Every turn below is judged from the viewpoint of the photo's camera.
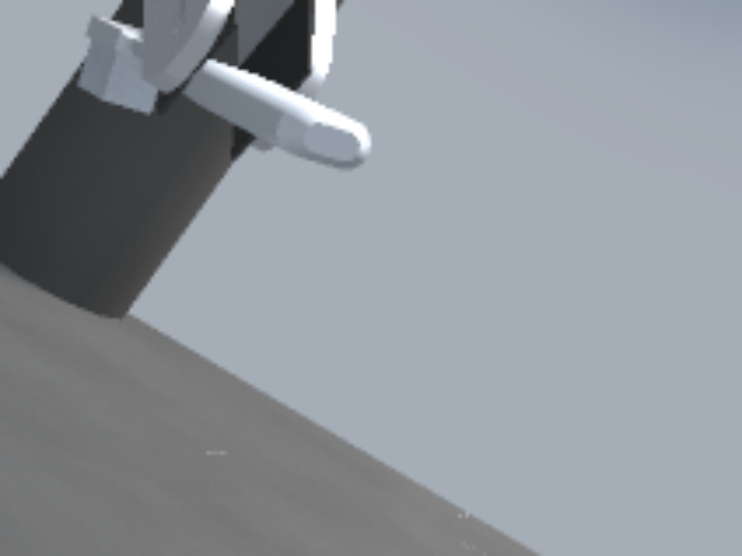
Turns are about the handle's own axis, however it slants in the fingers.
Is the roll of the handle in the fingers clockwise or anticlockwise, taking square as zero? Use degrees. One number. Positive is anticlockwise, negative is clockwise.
14
